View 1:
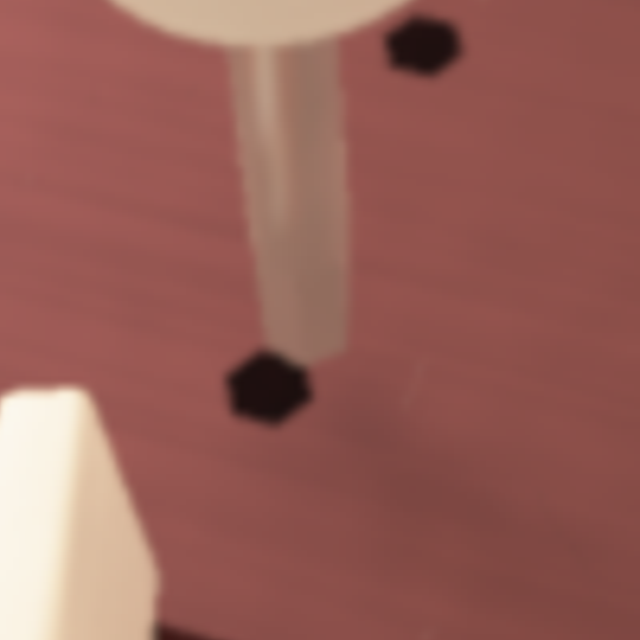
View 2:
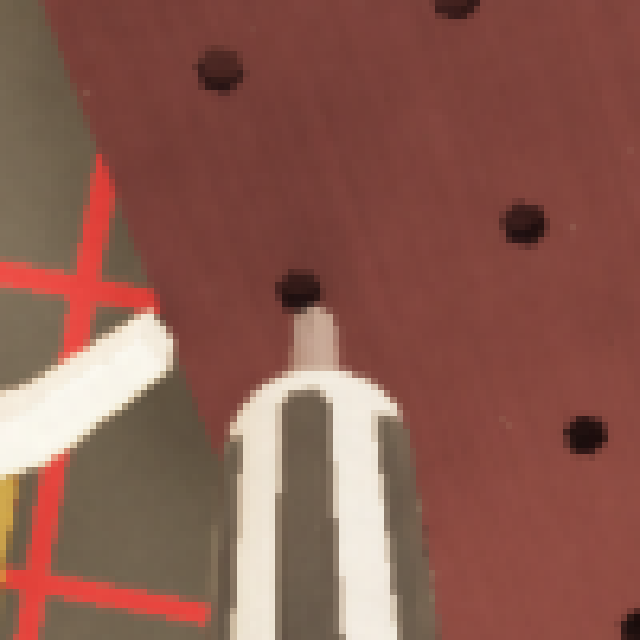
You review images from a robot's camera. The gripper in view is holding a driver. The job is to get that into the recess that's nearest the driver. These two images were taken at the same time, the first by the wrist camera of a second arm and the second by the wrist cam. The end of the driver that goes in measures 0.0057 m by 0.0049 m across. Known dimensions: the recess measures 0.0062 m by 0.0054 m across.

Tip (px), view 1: (309, 330)
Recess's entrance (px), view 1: (268, 387)
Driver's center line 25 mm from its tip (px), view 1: (284, 66)
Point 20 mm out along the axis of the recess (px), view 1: (231, 199)
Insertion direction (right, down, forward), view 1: [0.00, 0.45, 0.89]
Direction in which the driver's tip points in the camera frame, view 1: [-0.04, 0.46, 0.89]
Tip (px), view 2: (313, 326)
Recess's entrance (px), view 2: (298, 291)
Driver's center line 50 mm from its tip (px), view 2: (320, 505)
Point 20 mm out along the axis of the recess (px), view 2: (295, 345)
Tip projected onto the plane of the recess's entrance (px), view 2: (314, 310)
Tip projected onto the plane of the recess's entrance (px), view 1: (318, 385)
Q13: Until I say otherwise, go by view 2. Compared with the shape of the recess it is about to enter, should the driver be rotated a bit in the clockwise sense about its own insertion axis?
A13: No
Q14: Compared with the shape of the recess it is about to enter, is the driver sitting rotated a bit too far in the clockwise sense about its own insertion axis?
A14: Yes
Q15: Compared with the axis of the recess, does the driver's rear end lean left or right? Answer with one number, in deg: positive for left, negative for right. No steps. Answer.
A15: -1
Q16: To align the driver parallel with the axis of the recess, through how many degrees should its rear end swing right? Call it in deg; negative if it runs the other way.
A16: -1
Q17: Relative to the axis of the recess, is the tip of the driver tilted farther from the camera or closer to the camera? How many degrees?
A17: Closer, 1°
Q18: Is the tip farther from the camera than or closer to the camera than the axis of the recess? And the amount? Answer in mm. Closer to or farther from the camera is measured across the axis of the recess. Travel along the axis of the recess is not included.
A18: Farther, 2.4 mm
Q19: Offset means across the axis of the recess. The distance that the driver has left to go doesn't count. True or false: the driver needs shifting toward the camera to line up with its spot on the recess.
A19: True
